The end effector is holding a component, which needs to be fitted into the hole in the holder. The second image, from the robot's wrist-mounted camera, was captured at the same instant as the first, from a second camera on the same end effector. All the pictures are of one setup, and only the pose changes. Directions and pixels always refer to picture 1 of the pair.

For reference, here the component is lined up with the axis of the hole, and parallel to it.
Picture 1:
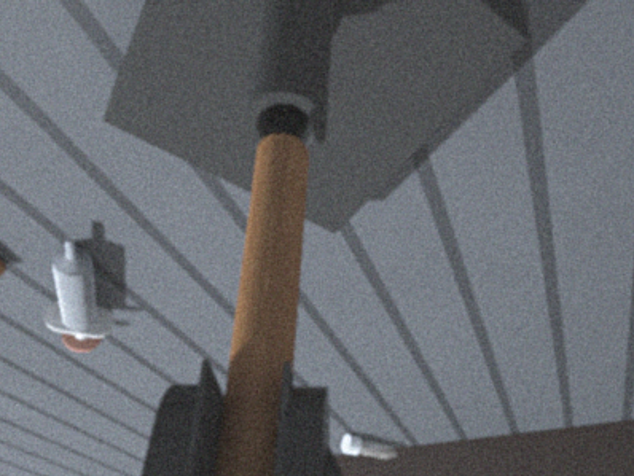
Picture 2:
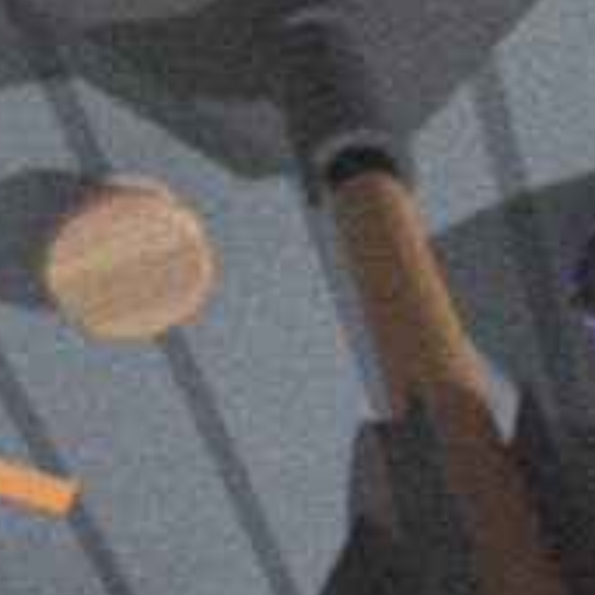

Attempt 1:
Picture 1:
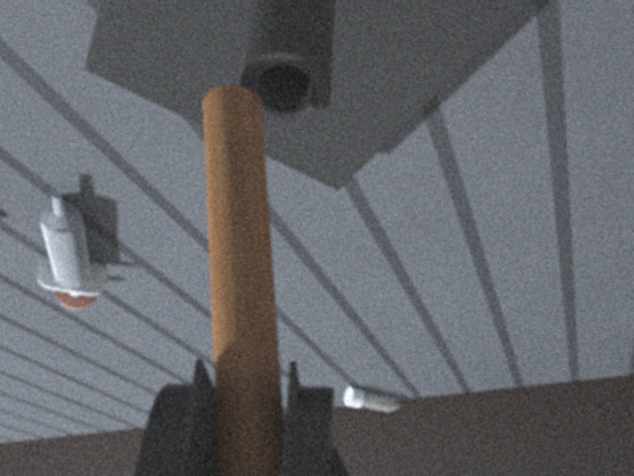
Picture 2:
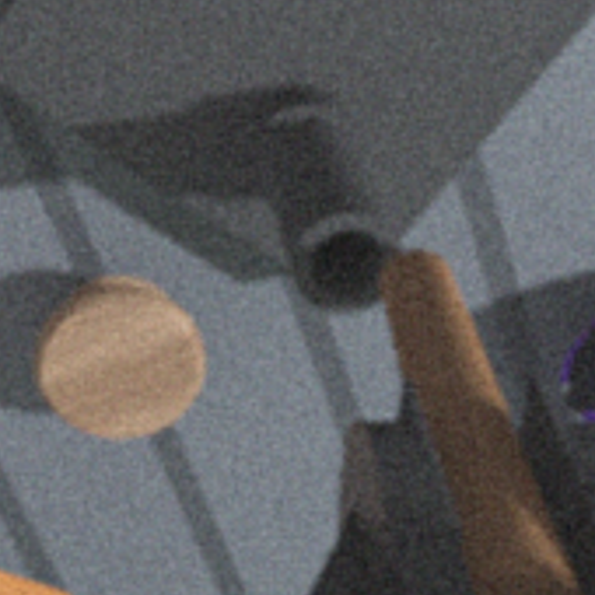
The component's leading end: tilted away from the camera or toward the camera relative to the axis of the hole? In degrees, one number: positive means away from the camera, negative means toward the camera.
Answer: -5
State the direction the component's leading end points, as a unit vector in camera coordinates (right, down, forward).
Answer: [-0.10, -0.96, 0.25]

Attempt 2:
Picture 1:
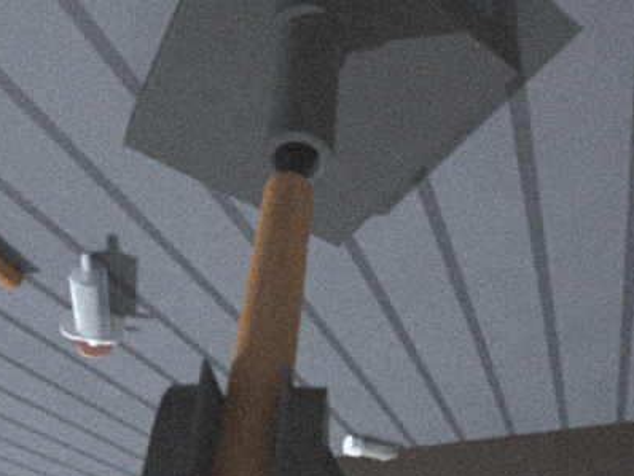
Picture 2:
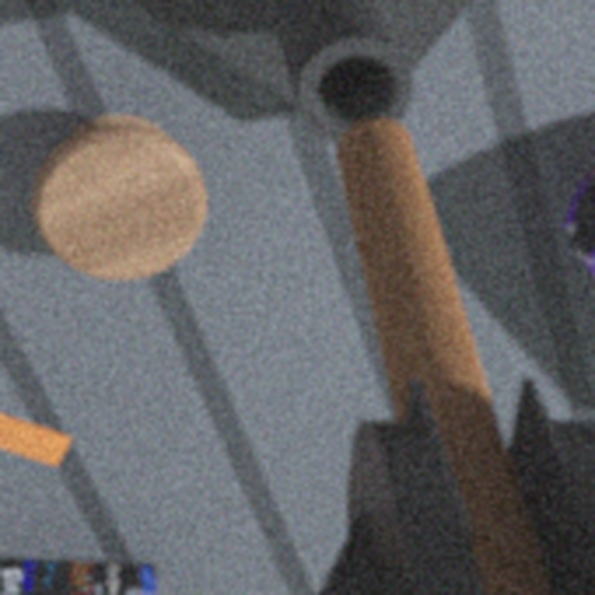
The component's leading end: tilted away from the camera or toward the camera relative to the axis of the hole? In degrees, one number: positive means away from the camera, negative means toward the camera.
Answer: +10
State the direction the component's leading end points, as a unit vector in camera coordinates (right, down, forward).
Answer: [0.01, -0.80, 0.61]

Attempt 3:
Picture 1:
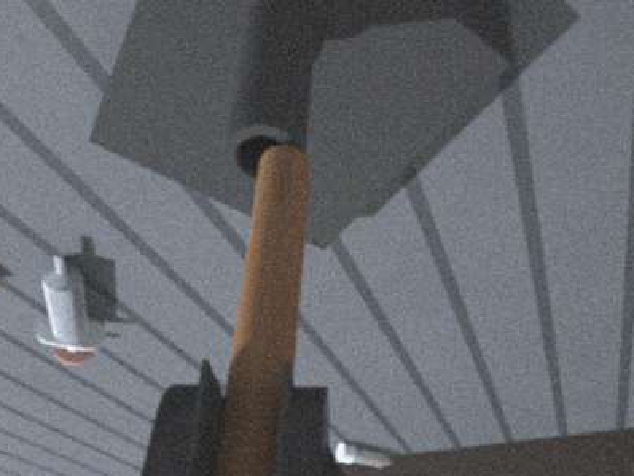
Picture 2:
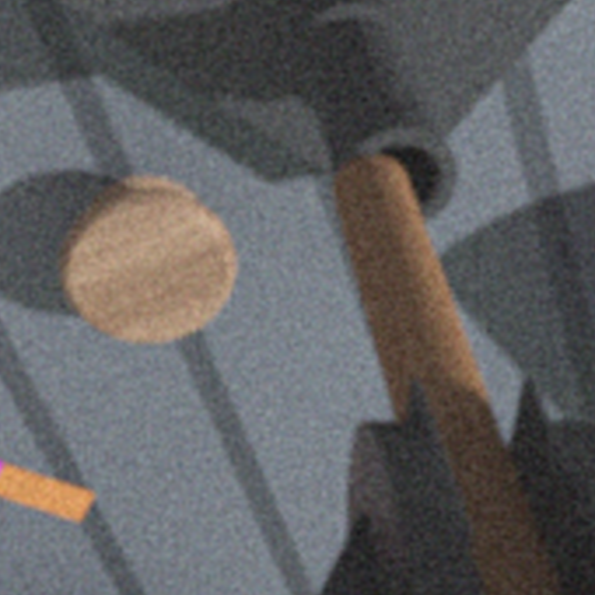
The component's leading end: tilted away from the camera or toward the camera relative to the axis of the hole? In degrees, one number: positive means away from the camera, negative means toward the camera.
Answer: +3
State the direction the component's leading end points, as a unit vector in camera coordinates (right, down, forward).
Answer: [0.01, -0.86, 0.51]

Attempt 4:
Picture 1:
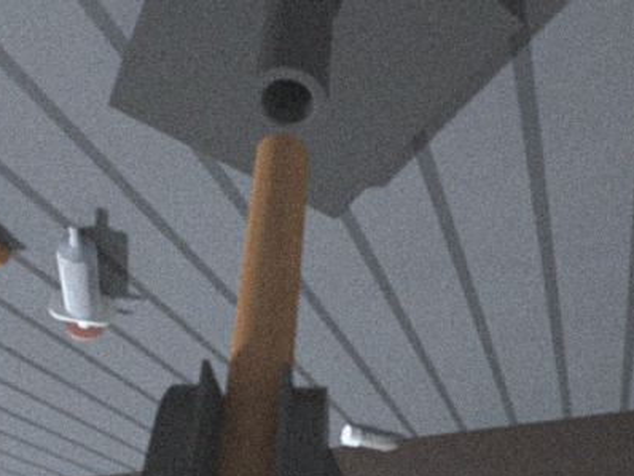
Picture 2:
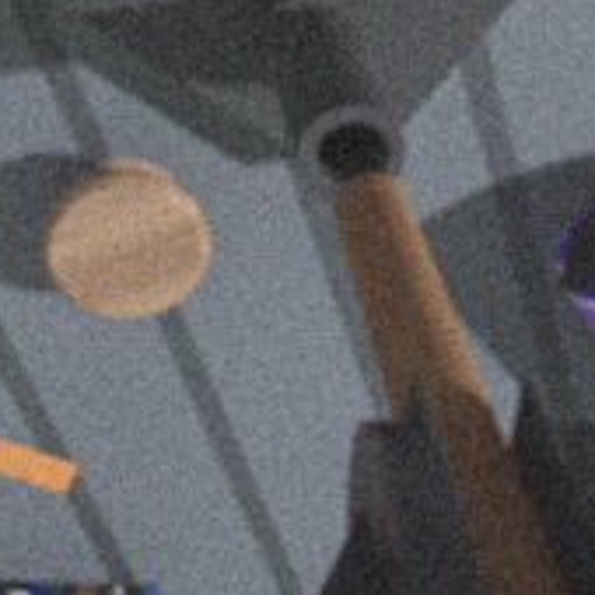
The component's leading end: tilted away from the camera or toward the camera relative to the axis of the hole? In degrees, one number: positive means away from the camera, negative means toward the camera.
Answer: 0
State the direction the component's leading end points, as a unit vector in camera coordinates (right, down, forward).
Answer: [0.01, -0.89, 0.46]
